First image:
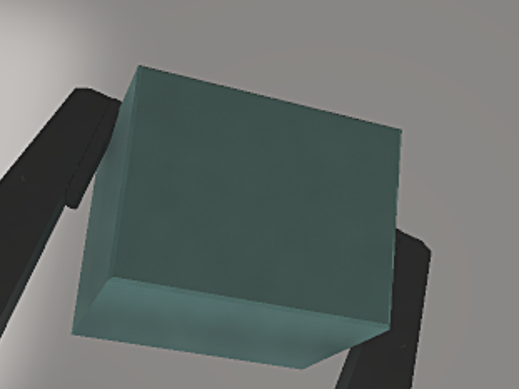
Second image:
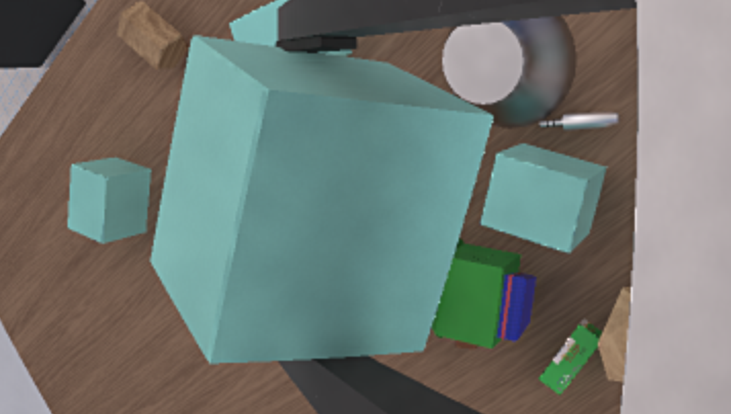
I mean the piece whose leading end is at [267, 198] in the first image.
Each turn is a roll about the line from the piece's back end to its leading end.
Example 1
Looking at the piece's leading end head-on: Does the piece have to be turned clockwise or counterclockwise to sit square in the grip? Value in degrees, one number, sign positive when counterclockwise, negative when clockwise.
-16
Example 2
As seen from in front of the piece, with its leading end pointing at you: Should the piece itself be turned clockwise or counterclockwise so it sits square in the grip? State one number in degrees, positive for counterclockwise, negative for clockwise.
-16
